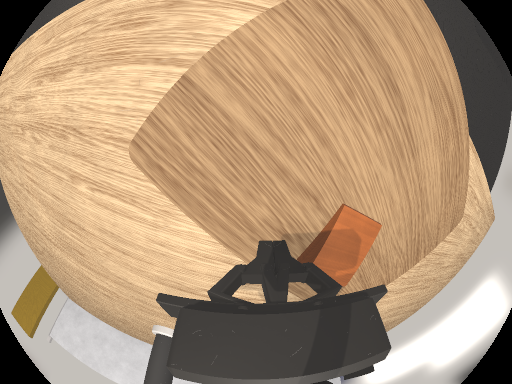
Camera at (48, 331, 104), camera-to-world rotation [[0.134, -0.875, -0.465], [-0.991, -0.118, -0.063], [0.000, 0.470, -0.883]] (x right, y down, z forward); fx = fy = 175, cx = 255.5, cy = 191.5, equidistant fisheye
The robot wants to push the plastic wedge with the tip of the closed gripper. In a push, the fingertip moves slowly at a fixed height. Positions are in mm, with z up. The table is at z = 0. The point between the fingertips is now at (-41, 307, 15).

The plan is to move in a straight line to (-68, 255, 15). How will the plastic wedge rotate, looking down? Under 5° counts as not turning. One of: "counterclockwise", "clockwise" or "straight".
counterclockwise

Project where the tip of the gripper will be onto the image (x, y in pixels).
(322, 268)

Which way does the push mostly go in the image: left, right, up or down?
right

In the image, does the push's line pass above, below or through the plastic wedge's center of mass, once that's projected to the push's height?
Below it

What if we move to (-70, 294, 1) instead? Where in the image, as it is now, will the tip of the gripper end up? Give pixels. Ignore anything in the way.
(279, 258)

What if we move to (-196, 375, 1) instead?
(202, 305)
